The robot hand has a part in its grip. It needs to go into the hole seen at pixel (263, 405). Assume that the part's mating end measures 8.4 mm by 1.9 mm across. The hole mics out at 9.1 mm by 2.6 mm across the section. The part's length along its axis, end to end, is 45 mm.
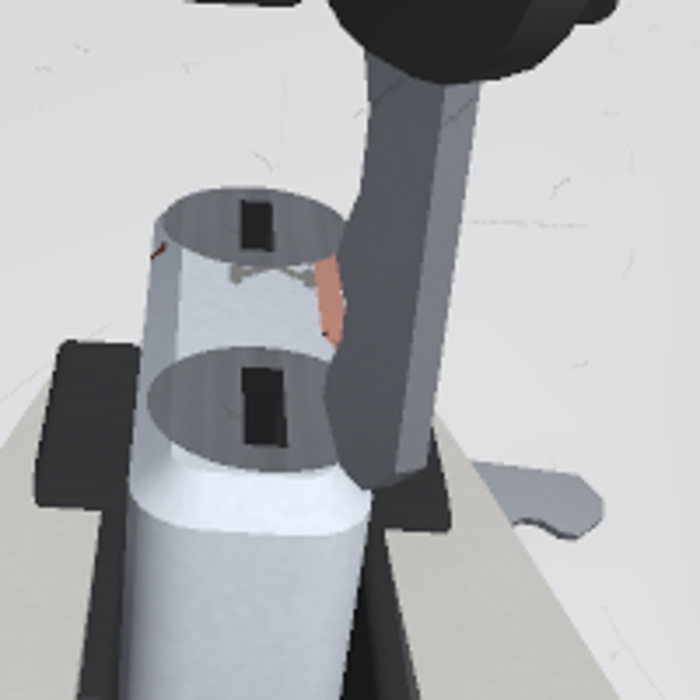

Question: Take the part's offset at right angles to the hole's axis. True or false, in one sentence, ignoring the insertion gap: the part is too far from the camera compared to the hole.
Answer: False, it is not too far from the camera.

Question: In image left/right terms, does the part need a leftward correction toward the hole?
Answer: Yes

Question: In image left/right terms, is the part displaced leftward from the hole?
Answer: No

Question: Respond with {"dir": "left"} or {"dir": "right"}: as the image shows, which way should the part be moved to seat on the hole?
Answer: {"dir": "left"}

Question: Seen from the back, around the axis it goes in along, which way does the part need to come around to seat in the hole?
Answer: Clockwise

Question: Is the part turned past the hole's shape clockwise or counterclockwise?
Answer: counterclockwise

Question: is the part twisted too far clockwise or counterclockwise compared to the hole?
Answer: counterclockwise

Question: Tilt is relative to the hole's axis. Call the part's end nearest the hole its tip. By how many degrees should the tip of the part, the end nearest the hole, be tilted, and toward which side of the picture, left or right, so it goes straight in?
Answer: 2° to the left

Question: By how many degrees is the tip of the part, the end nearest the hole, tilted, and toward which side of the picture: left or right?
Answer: 2° to the right

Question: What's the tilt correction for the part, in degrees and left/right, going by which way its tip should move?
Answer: 2° left
